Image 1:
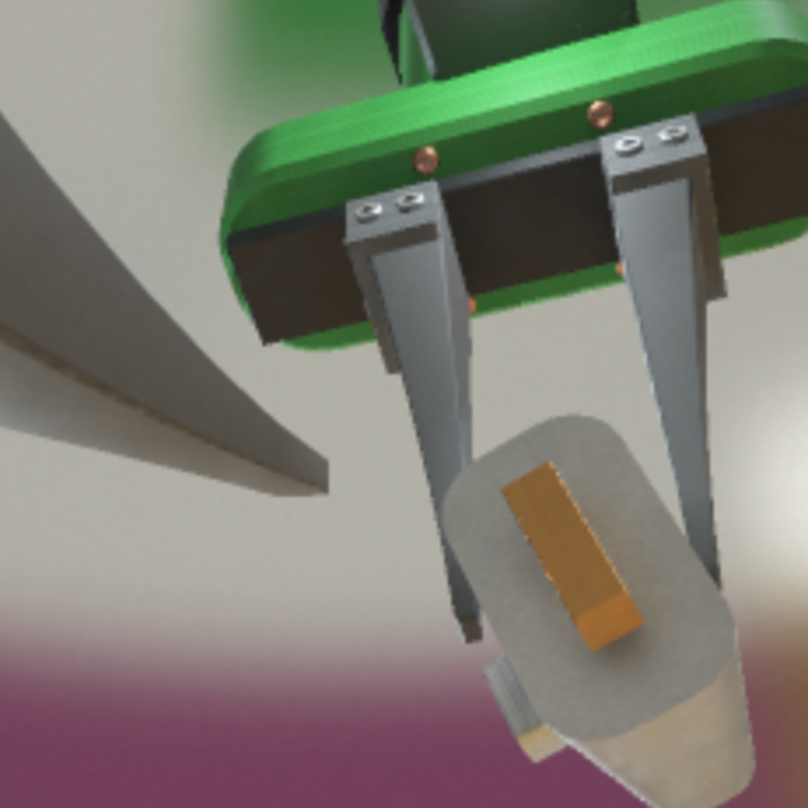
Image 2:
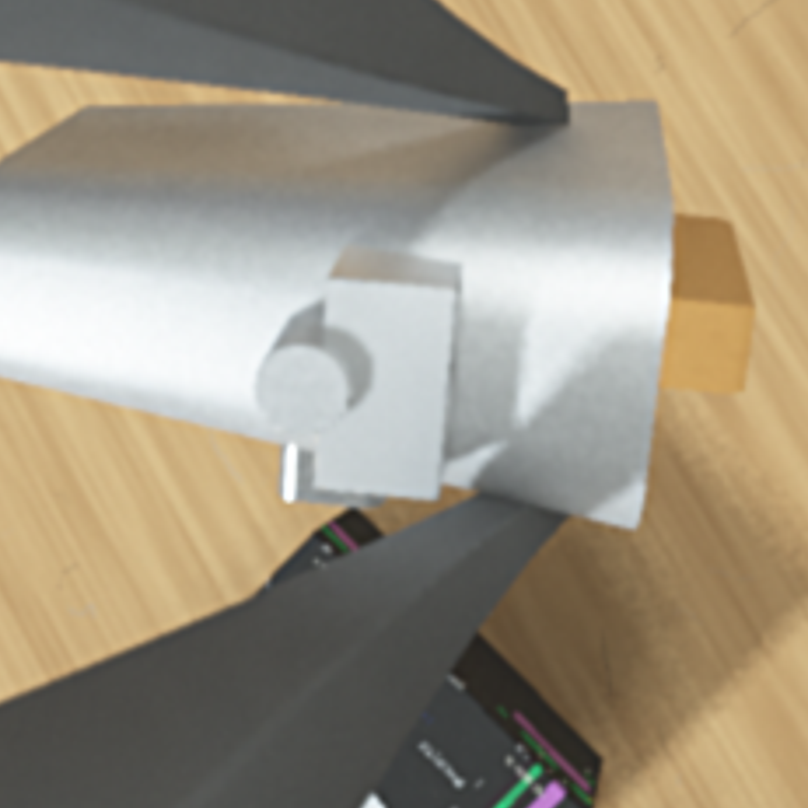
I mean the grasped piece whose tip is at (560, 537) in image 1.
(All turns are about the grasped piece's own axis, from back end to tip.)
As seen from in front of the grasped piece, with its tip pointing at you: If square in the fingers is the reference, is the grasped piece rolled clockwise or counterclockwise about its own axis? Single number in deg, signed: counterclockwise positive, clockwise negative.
17
